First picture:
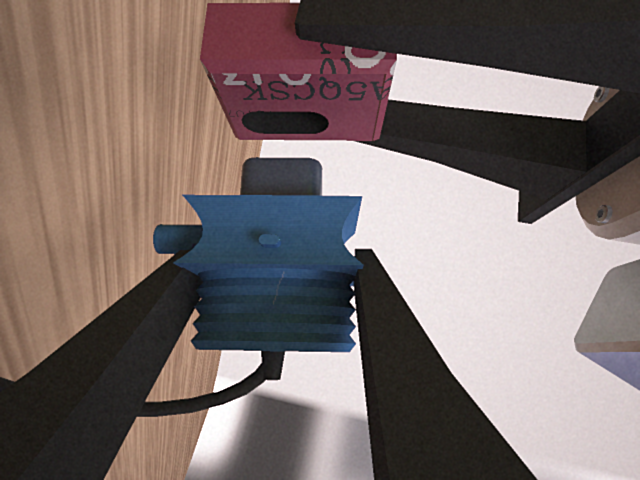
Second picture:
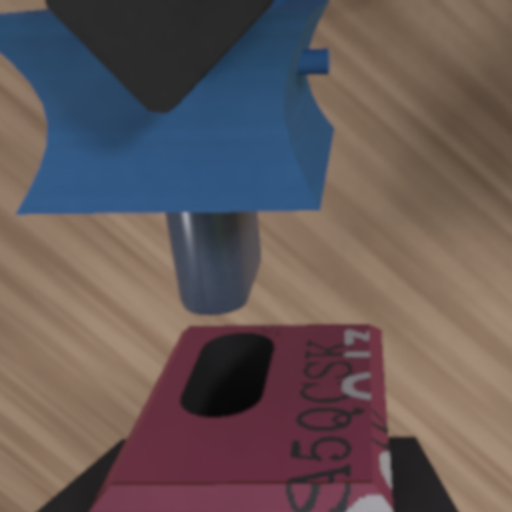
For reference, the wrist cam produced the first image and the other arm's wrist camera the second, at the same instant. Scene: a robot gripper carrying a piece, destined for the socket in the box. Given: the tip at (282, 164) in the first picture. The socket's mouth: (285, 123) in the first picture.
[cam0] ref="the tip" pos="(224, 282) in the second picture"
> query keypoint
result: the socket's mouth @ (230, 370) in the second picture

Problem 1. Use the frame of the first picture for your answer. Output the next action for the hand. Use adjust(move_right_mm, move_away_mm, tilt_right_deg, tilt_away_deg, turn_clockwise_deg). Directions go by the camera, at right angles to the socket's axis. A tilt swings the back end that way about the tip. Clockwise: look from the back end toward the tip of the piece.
adjust(0.1, 0.8, 0, 0, 0)
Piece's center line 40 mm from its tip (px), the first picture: (274, 324)
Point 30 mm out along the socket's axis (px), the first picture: (279, 230)
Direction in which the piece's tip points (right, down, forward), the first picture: [0.02, -0.96, 0.28]
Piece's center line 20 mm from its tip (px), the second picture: (201, 105)
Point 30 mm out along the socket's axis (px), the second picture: (197, 130)
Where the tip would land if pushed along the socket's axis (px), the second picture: (236, 370)
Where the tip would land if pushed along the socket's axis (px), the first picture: (285, 121)
